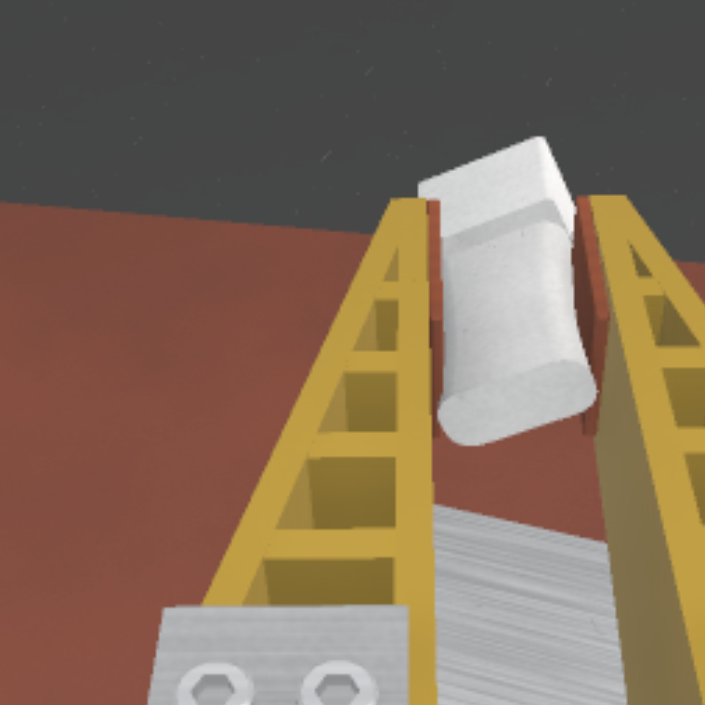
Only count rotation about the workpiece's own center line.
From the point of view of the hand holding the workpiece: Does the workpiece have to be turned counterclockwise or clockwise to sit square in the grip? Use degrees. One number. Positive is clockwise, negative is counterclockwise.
24
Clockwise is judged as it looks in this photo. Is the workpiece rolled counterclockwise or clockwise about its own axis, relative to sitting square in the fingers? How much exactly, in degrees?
24° counterclockwise
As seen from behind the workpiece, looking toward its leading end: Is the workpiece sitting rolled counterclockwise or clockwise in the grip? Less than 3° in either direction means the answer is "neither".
Counterclockwise
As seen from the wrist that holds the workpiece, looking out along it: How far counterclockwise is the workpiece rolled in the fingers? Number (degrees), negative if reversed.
24
